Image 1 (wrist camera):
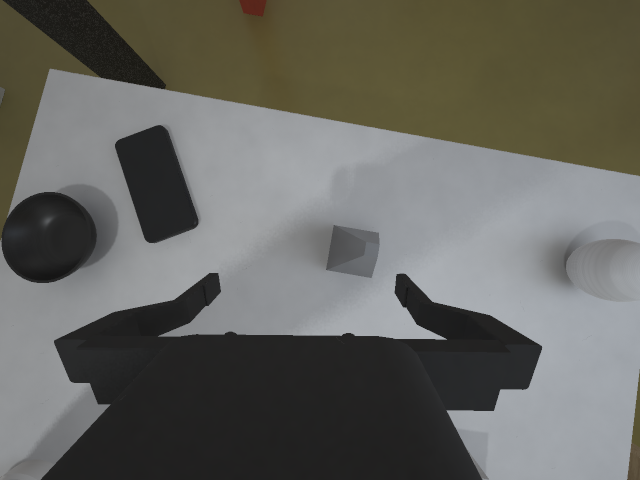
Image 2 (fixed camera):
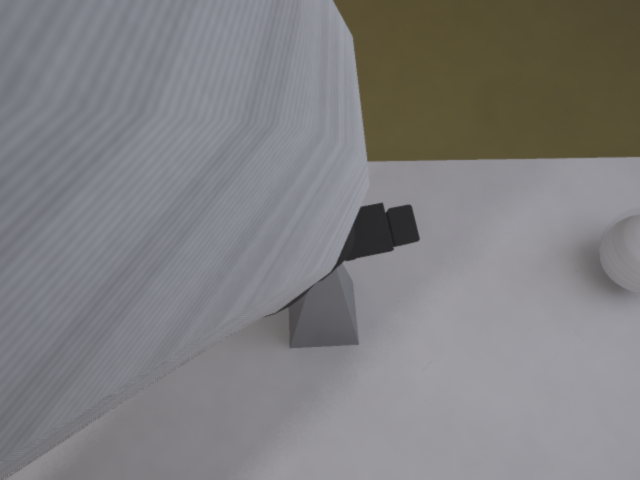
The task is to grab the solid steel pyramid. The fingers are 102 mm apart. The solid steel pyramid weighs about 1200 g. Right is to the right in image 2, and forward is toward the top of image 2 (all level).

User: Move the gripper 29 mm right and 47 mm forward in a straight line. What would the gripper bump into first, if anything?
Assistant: Nothing
